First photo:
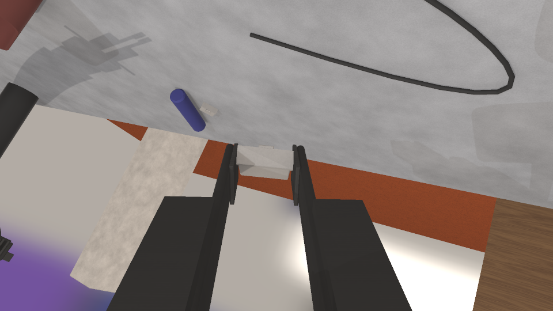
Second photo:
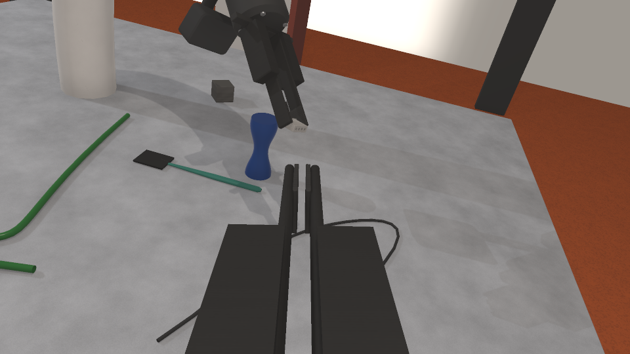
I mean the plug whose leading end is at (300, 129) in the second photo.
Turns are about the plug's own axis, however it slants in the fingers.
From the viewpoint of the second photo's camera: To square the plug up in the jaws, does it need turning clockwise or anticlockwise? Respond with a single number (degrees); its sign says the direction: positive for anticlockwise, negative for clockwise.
-5

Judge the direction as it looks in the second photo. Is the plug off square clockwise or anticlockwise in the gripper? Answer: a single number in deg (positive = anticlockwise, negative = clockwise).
5

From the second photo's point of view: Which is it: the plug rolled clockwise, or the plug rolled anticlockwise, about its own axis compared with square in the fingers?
anticlockwise

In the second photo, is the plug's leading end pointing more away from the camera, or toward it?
toward

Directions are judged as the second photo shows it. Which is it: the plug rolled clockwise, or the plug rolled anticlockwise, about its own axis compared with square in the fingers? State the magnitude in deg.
anticlockwise, 5 deg
